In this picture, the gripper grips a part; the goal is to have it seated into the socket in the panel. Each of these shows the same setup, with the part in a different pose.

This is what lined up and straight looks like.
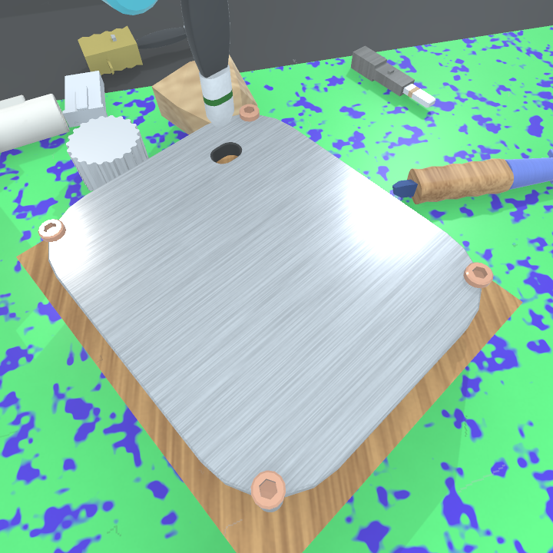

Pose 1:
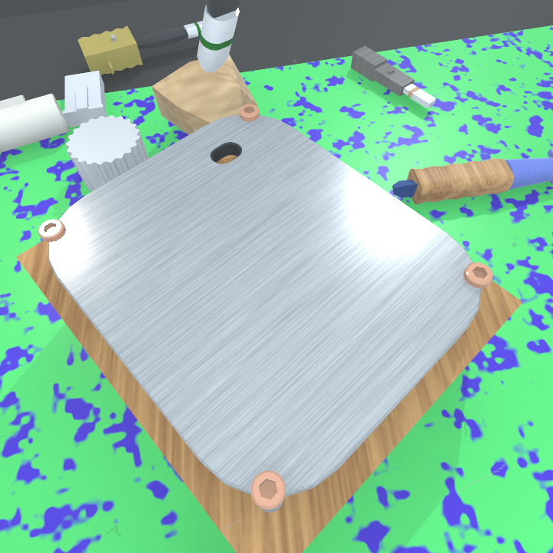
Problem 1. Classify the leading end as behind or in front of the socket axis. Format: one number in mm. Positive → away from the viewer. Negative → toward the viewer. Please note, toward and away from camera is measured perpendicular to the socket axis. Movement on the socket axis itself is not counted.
1.2
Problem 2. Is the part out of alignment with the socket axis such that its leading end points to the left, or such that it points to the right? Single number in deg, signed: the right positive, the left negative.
-16
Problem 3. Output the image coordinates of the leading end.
(210, 65)

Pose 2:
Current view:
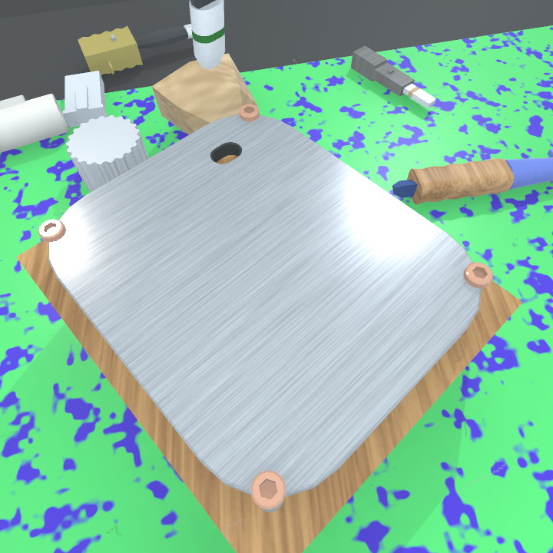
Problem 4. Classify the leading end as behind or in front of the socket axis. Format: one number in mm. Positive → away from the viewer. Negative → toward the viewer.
2.3
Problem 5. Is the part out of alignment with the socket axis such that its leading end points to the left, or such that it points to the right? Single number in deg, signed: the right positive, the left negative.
-4
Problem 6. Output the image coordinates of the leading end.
(210, 63)

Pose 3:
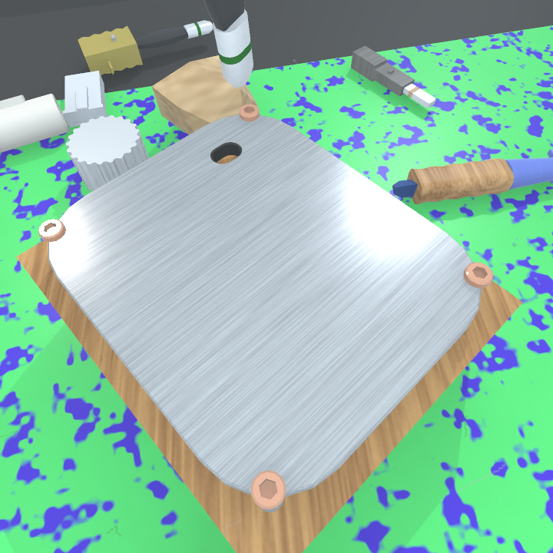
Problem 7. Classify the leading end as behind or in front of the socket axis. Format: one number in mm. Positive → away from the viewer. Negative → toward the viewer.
-6.4
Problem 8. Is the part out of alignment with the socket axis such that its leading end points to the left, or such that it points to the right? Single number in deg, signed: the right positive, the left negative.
3
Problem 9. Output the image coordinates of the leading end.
(239, 80)

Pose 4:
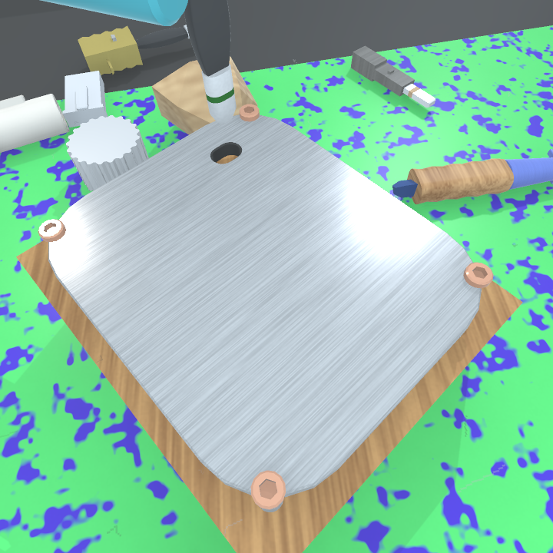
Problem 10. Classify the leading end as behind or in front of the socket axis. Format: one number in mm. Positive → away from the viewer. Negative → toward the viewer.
4.8
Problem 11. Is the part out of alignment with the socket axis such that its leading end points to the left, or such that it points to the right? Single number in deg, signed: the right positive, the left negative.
1
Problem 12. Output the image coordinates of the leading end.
(224, 118)

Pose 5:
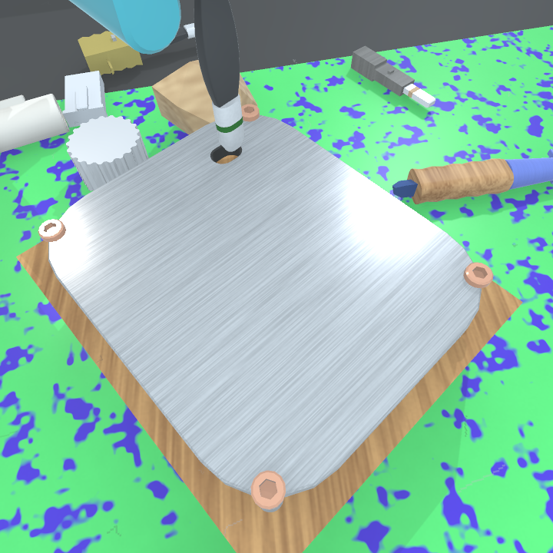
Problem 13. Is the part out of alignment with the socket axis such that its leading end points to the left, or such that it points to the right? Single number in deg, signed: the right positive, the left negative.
1
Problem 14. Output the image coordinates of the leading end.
(233, 146)

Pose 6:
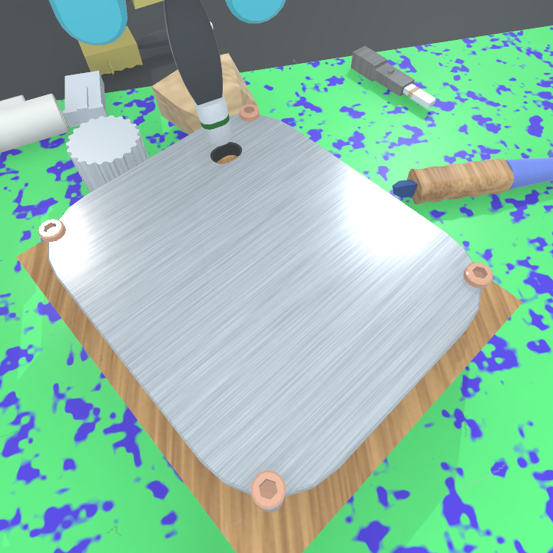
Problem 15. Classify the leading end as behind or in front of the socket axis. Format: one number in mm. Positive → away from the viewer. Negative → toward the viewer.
1.3
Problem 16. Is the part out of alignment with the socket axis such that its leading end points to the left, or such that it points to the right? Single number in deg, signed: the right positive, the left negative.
5
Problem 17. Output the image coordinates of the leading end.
(221, 141)

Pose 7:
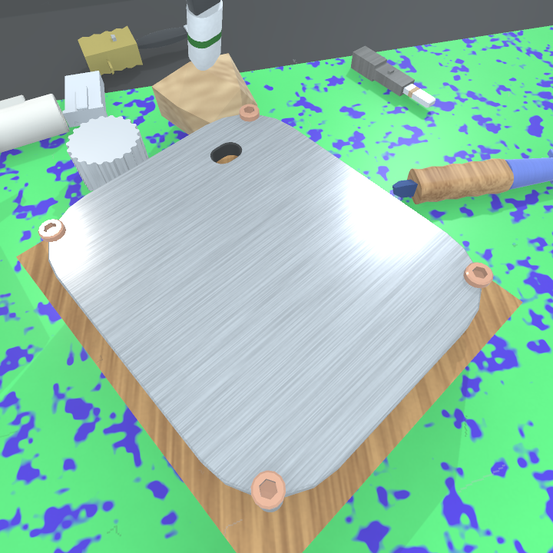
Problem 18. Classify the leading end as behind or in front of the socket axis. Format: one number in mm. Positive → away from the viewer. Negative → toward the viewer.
-1.4
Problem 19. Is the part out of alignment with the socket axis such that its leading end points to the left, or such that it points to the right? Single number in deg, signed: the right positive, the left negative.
-7
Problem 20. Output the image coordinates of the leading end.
(204, 63)
